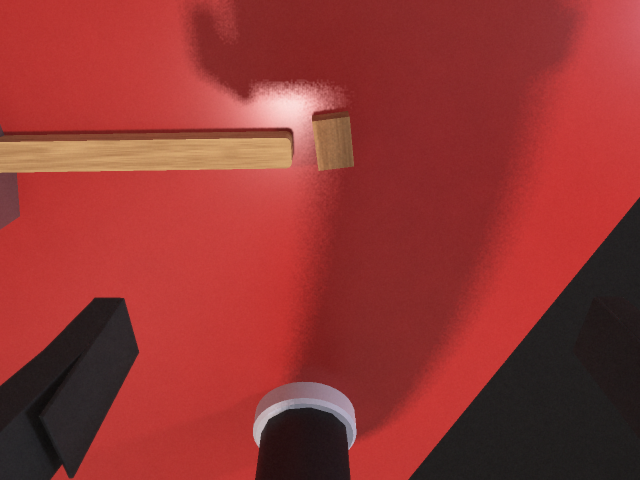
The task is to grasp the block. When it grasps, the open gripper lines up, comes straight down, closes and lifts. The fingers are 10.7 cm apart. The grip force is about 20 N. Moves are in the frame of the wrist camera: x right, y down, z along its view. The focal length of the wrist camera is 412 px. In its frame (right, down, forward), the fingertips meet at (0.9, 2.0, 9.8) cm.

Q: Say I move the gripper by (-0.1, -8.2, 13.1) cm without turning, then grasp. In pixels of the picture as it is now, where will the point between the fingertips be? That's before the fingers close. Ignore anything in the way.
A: (334, 129)

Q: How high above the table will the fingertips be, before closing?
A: 2.0 cm

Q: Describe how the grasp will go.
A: The fingers miss it, and close on air.

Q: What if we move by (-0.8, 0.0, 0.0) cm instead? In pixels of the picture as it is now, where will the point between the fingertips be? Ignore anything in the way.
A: (323, 325)

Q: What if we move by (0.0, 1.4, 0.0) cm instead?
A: (358, 383)
